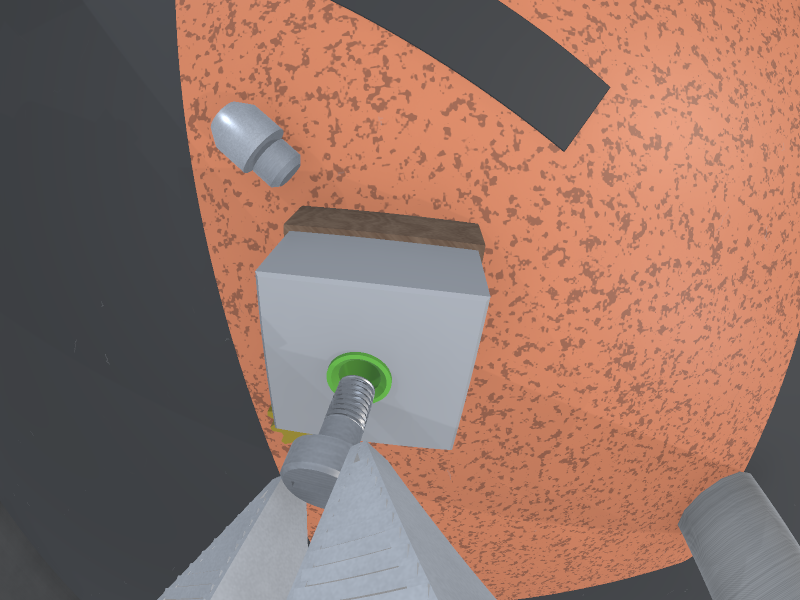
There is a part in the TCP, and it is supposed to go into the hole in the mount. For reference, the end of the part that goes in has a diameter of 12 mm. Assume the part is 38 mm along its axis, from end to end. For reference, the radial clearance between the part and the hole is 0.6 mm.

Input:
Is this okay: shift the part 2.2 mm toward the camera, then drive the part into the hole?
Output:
No. Tilt the part's rear end 5 degrees right and 5 degrees toward the camera, pivoting on its tip. Then make that move, and slide it straight in.
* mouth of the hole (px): (358, 380)
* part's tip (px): (357, 387)
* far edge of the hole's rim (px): (355, 395)
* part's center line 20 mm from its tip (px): (339, 438)
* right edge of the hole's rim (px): (379, 385)
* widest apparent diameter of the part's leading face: 37 px
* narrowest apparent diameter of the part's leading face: 24 px
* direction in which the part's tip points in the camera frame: [0.16, -0.55, 0.82]
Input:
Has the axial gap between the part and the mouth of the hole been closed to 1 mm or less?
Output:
yes
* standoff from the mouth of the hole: 0.8 mm
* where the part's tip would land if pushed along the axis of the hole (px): (357, 386)
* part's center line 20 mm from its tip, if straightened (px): (346, 436)
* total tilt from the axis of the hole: 7 degrees
